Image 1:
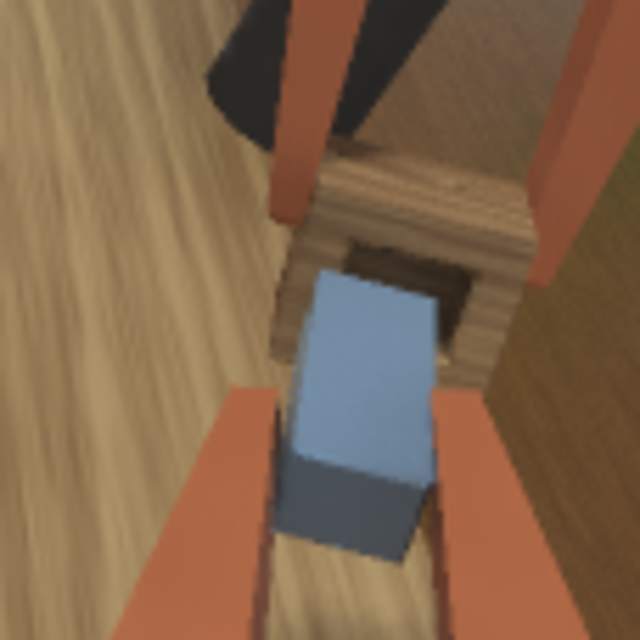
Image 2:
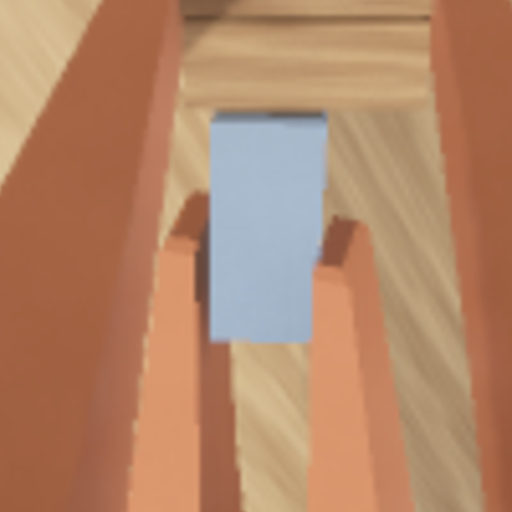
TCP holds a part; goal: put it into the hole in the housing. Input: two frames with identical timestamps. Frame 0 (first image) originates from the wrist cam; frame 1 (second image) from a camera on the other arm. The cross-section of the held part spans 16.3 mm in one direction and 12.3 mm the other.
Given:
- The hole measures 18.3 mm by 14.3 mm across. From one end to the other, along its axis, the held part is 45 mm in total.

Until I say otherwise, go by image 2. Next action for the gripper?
Swing the part's back end 2° to the near side, pivoting on its tip. Move the part 5 mm right. Then slide it straight in.

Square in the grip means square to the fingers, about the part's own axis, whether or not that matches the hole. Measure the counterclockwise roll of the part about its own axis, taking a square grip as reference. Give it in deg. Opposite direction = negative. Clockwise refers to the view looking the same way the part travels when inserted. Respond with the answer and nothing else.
-15
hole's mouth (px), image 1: (400, 303)
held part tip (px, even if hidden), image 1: (366, 319)
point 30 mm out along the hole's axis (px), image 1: (405, 409)
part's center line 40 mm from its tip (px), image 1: (350, 485)
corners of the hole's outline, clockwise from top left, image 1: (352, 243), (477, 275), (447, 361), (325, 330)
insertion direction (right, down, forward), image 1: [0.03, -0.44, 0.90]
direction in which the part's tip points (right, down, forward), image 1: [0.07, -0.47, 0.88]
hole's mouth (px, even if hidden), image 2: (305, 48)
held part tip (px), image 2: (270, 91)
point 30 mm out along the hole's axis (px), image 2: (305, 213)
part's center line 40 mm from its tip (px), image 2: (264, 292)
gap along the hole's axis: 8 mm
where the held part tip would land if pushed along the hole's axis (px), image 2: (269, 48)
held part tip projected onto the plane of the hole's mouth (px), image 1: (366, 295)

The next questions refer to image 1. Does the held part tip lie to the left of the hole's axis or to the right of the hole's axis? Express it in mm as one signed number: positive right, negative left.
-5

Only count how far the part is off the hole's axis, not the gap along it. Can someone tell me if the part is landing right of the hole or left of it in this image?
It's landing left of it.
